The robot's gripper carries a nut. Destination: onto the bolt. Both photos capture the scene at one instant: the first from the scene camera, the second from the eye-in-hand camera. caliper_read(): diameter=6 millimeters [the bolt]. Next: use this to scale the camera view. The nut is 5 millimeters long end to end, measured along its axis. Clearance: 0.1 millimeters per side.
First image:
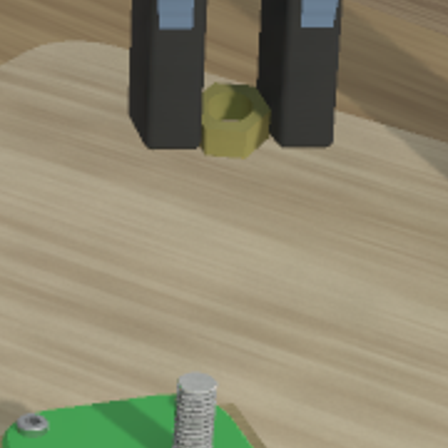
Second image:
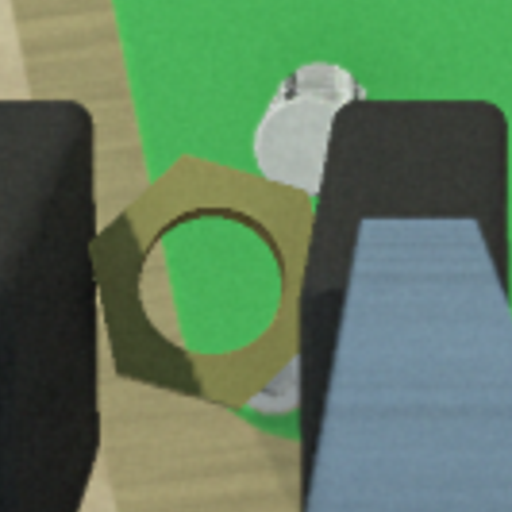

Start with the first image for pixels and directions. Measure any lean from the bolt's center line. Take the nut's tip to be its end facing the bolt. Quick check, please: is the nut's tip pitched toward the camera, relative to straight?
No
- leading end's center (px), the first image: x=229, y=135
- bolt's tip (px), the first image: x=197, y=381
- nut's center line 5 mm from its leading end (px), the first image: x=230, y=107
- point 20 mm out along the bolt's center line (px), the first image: x=207, y=260
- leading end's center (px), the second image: x=210, y=288
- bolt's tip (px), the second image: x=306, y=147
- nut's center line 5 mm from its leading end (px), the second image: x=212, y=280
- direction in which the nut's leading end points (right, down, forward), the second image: [-0.16, 0.23, 0.96]
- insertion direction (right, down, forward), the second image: [-0.05, -0.05, 1.00]
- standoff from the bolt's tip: 39.5 mm
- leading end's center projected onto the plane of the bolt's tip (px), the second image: x=275, y=143
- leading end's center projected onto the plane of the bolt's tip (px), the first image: x=209, y=382
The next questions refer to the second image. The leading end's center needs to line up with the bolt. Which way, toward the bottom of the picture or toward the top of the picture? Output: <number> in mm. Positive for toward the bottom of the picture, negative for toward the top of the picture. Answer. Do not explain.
0.2
